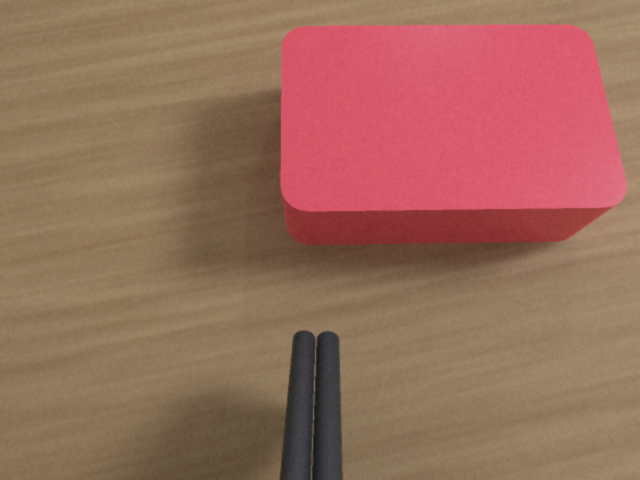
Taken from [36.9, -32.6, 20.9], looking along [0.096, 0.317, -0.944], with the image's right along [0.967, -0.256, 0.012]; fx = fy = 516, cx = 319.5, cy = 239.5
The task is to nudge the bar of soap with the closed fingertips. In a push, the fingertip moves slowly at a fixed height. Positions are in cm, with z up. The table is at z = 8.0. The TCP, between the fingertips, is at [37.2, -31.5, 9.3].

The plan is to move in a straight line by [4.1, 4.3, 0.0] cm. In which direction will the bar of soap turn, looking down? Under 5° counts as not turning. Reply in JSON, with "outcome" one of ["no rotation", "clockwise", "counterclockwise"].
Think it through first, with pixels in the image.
The push goes from [315, 367] to [428, 155].
In the image, it goes mostly up.
The center of mass is at [435, 136]. Projected to the push's height, it's at [436, 132].
The push's line passes through the center of mass.
Pushing up, through the center of mass, slides it with almost no turn.
Answer: {"outcome": "no rotation"}

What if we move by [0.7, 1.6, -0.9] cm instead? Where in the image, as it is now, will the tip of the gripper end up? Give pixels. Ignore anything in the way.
[324, 298]

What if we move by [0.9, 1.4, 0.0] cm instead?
[336, 295]

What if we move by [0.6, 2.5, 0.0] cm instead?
[313, 255]
